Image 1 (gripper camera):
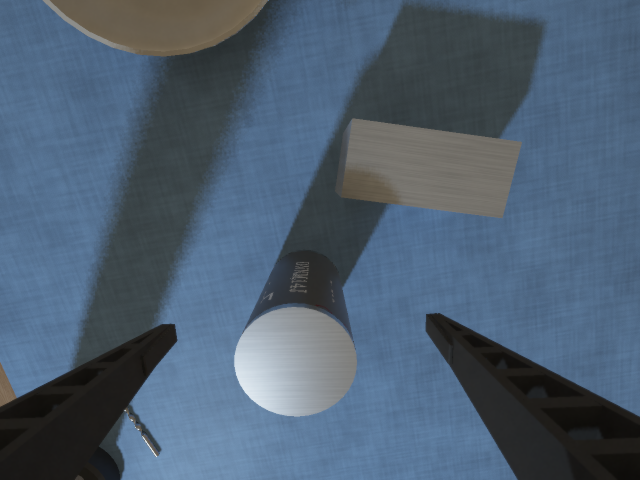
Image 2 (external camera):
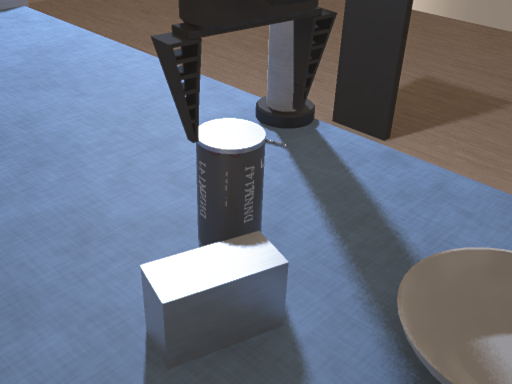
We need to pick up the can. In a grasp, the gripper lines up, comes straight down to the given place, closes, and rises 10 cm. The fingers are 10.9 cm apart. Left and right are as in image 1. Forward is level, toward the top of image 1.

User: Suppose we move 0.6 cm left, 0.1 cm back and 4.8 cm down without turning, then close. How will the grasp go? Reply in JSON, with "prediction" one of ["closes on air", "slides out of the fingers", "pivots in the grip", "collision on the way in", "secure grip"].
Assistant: {"prediction": "slides out of the fingers"}

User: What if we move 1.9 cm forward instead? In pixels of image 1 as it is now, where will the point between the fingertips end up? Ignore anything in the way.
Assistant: (300, 287)

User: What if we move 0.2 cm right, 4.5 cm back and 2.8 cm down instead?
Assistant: (309, 376)

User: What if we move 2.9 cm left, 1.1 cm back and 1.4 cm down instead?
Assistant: (243, 333)

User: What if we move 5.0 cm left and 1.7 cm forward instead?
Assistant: (183, 290)

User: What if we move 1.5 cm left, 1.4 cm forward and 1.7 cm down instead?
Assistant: (271, 282)

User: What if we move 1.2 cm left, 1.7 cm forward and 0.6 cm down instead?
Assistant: (273, 286)

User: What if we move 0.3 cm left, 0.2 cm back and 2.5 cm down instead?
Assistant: (298, 307)

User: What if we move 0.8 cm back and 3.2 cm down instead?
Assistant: (304, 311)
